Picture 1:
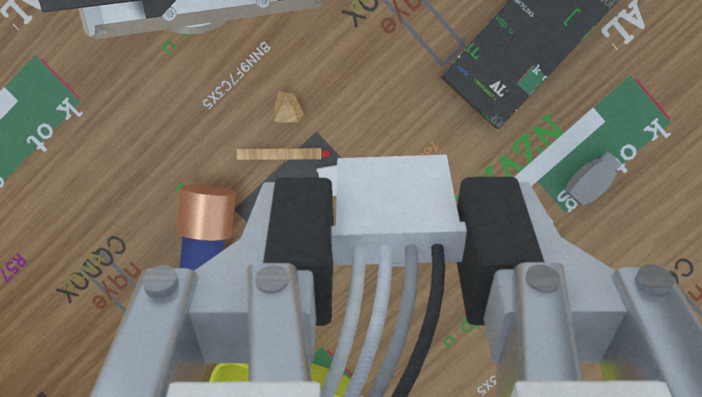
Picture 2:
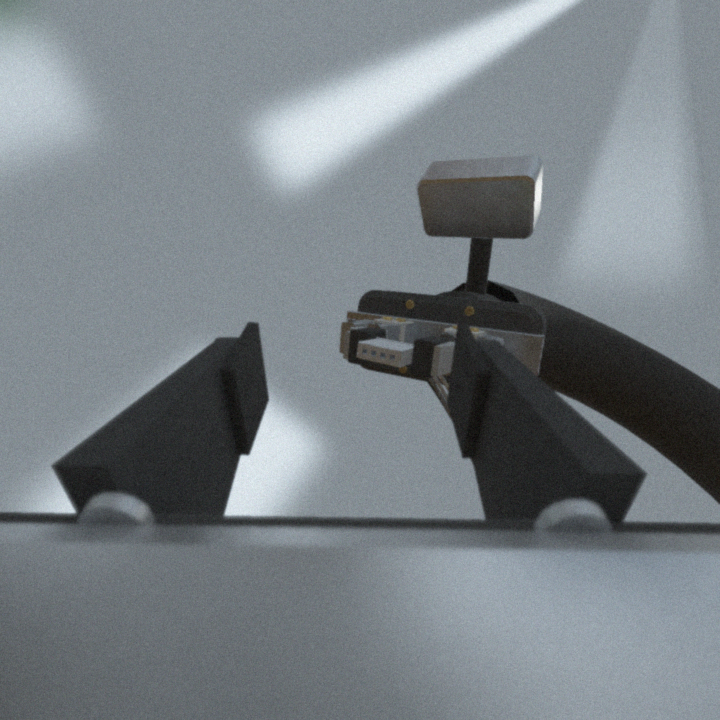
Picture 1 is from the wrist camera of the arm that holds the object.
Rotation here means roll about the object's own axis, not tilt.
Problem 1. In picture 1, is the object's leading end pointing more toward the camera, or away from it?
Away
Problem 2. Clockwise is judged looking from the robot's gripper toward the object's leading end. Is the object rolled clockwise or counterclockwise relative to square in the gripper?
Counterclockwise
